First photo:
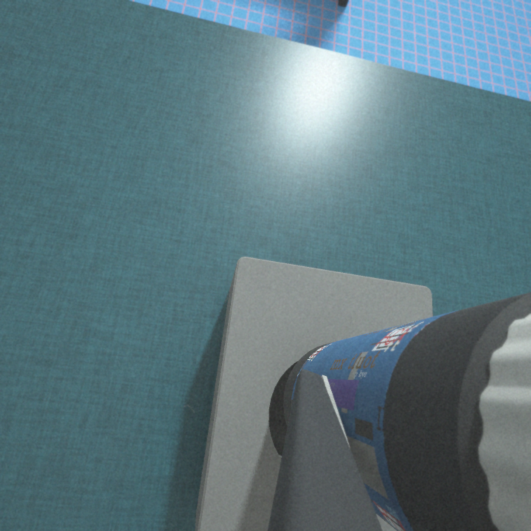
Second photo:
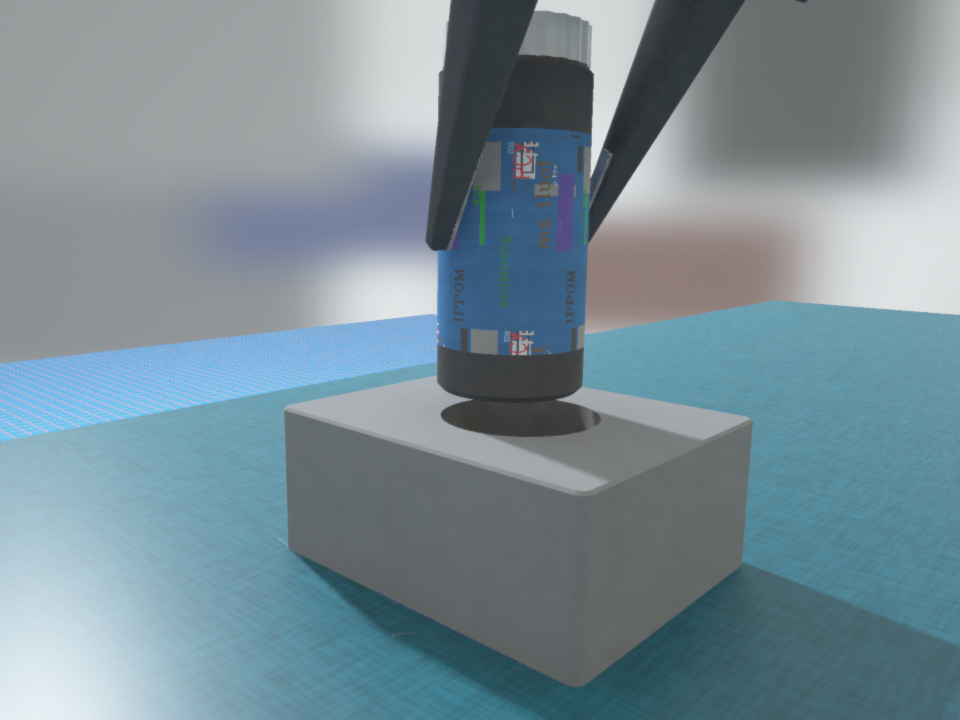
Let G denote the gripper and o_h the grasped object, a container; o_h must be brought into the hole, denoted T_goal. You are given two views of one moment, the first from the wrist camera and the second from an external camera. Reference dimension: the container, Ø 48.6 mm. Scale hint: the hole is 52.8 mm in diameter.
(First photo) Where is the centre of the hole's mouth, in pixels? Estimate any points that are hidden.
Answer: [328, 415]
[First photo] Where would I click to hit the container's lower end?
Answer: [339, 403]
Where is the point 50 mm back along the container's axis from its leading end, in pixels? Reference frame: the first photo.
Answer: [408, 417]
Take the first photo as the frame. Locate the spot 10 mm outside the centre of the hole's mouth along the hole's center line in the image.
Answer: [337, 418]
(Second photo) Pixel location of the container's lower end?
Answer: [509, 387]
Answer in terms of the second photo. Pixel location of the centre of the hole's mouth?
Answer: [520, 415]
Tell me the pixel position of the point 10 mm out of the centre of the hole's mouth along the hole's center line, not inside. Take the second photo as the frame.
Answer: [520, 385]
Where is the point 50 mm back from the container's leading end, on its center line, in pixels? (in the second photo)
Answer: [512, 236]
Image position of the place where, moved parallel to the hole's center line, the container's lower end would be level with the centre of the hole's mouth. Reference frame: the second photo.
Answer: [508, 411]
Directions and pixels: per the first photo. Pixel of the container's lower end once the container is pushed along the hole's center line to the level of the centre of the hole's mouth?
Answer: [332, 401]
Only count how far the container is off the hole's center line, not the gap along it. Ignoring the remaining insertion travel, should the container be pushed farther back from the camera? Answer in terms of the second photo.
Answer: No.
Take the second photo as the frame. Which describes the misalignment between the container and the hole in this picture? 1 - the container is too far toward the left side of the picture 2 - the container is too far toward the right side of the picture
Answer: 1
